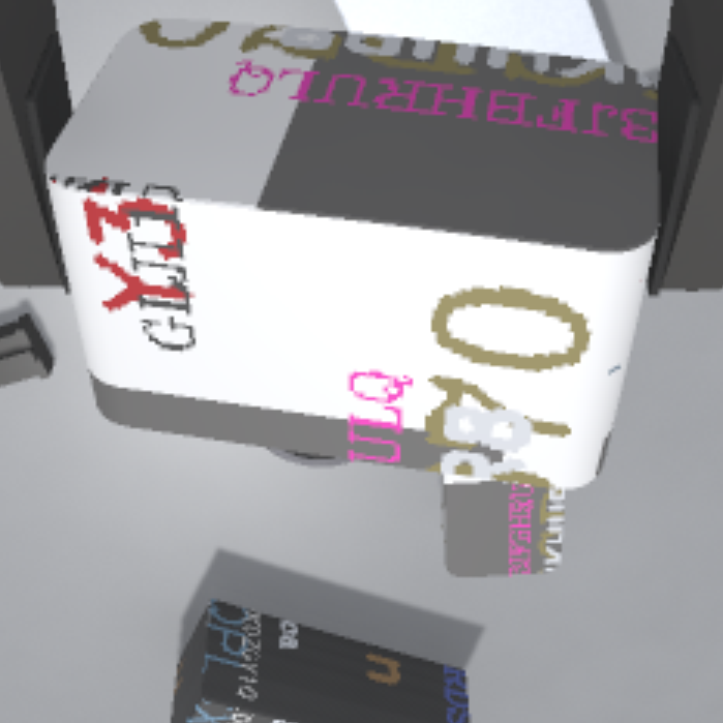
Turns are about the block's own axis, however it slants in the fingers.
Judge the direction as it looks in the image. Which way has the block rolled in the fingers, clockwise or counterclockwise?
clockwise
